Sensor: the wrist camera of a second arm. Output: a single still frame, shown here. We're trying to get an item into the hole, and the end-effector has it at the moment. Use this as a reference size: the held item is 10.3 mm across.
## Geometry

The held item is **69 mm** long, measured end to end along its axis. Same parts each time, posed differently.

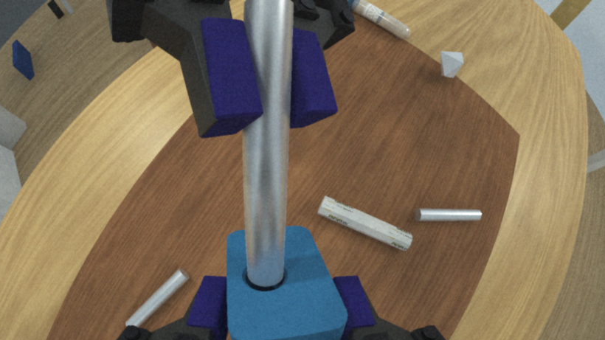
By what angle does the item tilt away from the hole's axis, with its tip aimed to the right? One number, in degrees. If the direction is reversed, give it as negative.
-1

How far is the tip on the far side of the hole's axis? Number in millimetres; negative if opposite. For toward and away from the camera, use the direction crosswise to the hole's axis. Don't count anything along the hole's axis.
0.0

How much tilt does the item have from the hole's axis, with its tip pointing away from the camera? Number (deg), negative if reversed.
-2

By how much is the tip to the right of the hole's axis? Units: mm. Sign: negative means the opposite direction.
0.2

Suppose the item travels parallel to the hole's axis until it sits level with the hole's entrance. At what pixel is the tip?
(265, 274)

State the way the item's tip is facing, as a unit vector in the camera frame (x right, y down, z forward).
[-0.03, 0.91, 0.42]

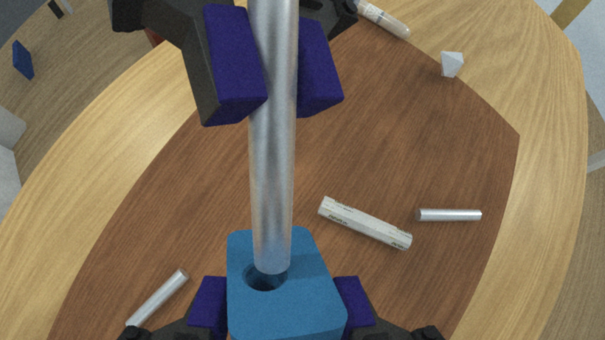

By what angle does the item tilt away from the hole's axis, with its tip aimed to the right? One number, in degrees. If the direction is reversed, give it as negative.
0

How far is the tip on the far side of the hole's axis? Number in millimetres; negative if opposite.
2.1

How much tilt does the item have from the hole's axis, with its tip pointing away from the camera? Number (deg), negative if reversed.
2

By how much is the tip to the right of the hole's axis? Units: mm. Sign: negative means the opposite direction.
2.2

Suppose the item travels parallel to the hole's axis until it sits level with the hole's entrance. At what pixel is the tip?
(272, 269)

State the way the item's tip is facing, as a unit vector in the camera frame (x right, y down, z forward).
[-0.01, 0.88, 0.48]

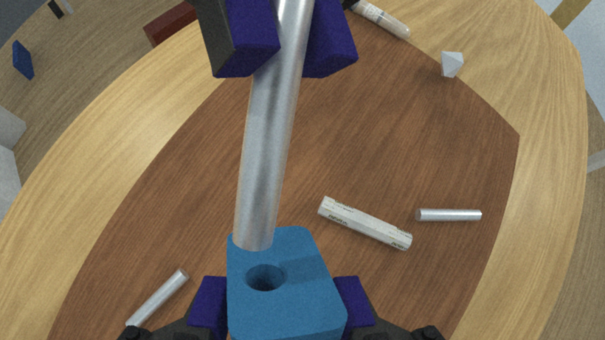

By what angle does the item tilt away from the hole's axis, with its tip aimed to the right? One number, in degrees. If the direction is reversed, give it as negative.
-9

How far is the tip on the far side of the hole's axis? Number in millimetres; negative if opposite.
-0.8

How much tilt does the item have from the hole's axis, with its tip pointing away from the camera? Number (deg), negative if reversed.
-5

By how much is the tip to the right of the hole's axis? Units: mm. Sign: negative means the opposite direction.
-2.9

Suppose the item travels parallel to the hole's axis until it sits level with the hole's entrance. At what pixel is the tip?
(254, 277)

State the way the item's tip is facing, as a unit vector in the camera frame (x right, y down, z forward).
[-0.16, 0.93, 0.34]

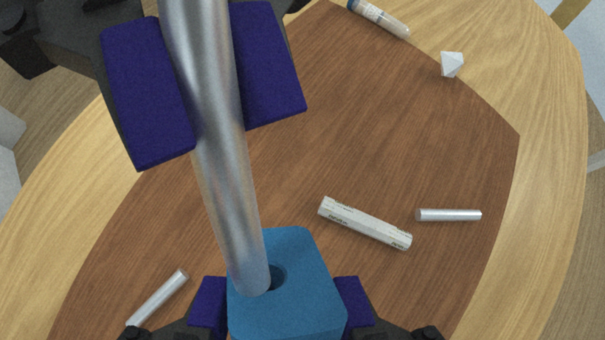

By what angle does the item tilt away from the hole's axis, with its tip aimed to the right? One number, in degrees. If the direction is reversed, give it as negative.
6

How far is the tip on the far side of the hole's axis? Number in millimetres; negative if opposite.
-3.6

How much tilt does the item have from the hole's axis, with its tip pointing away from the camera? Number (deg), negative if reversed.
10

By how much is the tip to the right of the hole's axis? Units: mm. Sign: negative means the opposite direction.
-3.6

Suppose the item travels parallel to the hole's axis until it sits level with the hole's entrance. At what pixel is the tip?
(252, 284)

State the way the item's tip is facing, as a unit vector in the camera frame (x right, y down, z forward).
[0.08, 0.80, 0.60]

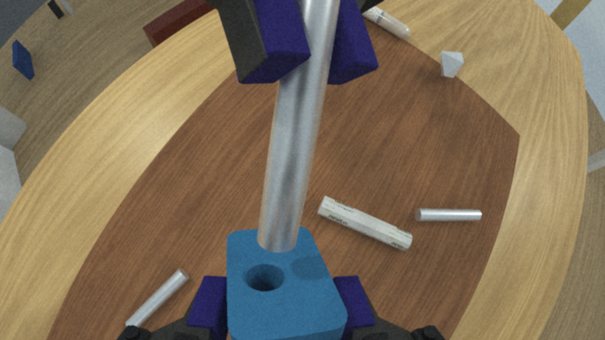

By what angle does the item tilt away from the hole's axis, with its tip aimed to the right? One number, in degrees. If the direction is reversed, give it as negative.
-8

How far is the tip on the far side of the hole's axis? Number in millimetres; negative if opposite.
0.7

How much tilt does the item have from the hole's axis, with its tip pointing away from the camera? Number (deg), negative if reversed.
-2

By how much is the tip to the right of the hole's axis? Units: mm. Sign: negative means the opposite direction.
3.3

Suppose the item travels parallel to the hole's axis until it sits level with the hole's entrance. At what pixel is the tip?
(276, 273)

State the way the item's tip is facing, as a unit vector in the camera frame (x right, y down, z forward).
[-0.15, 0.91, 0.40]

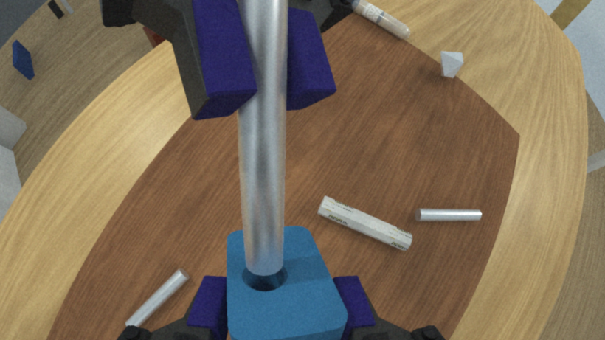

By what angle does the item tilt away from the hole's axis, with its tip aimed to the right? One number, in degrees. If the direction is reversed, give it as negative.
0

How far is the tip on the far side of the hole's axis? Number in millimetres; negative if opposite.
0.0

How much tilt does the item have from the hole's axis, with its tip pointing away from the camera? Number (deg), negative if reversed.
0

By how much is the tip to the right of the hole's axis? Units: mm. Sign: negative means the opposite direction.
0.0

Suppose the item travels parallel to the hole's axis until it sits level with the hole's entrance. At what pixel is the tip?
(264, 274)

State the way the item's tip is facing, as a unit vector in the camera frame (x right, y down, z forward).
[-0.01, 0.90, 0.44]

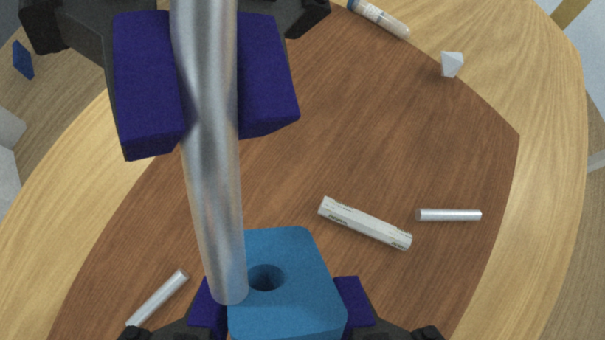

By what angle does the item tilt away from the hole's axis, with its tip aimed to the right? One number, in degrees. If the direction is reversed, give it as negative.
0

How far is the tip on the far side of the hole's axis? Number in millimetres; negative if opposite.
-5.7

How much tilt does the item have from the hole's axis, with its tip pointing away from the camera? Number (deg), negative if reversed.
7

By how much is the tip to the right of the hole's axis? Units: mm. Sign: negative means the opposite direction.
-10.2

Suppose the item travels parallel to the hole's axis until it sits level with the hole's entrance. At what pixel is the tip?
(229, 292)

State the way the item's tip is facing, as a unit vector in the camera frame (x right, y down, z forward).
[-0.03, 0.84, 0.54]

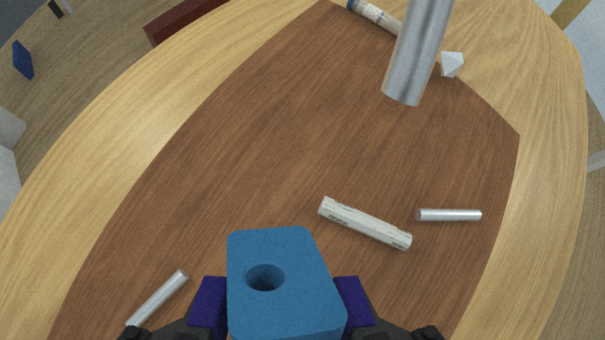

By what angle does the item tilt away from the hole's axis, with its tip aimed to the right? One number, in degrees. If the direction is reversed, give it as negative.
-12

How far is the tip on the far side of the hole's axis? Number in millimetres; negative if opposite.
14.0

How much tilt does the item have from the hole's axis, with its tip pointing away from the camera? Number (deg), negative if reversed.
15

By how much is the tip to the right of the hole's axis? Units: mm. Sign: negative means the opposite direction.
31.1

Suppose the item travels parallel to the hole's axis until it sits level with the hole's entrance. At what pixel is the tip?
(369, 258)

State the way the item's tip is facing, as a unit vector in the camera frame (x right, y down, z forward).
[-0.15, 0.72, 0.68]
